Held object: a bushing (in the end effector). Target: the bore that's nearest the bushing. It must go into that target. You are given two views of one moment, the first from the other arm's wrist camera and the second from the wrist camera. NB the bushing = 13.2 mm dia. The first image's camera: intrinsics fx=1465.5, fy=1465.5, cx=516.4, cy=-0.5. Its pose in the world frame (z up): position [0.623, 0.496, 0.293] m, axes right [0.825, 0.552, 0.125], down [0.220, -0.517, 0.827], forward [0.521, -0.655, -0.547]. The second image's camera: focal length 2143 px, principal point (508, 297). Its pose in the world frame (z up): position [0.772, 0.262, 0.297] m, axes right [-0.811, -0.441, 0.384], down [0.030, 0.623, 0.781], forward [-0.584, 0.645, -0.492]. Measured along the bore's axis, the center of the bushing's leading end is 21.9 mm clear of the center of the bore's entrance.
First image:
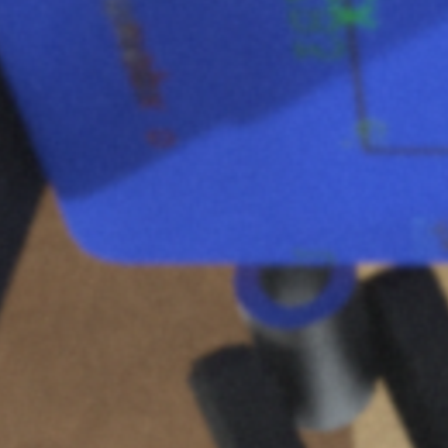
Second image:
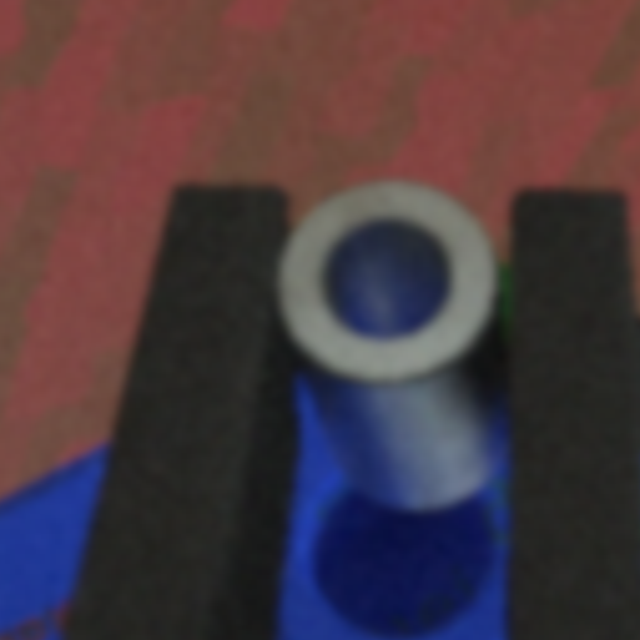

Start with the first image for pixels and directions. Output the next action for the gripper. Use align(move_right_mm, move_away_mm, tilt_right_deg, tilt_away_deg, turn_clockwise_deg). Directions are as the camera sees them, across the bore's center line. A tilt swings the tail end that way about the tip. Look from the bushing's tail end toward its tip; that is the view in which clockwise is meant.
align(3.1, -2.1, -2, -1, 0)
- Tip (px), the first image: (295, 273)
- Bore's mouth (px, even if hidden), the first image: (305, 160)
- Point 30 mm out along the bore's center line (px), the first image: (334, 322)
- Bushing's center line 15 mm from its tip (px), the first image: (313, 342)
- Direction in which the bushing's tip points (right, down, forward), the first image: [-0.03, -0.66, -0.75]
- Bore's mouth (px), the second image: (398, 543)
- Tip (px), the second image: (419, 415)
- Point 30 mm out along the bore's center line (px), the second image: (374, 416)
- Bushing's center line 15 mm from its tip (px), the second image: (400, 336)
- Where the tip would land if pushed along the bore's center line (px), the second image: (431, 507)
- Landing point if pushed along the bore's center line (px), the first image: (269, 150)

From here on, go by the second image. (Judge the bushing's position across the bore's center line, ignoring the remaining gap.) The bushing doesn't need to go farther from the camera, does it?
No, it doesn't.

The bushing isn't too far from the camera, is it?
Yes, it is.
